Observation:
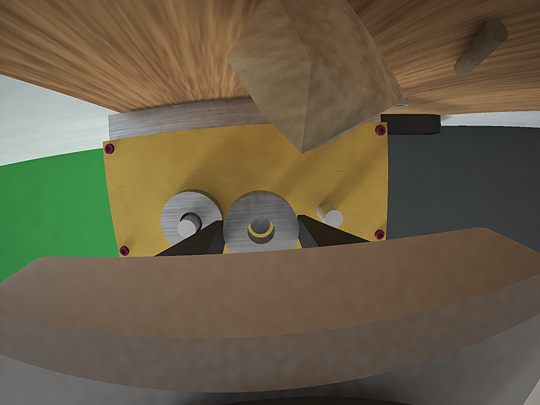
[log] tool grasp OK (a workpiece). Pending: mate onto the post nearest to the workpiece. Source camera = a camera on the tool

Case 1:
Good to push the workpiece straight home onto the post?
Yes. It's lined up and straight, so guide it straight on.
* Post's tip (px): [260, 224]
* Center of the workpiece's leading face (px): [260, 225]
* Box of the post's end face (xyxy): [250, 215, 270, 234]
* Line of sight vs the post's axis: 16 degrees
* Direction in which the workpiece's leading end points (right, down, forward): [-0.05, -0.20, 0.98]
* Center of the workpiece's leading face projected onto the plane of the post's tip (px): [260, 224]
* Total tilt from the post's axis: 0 degrees
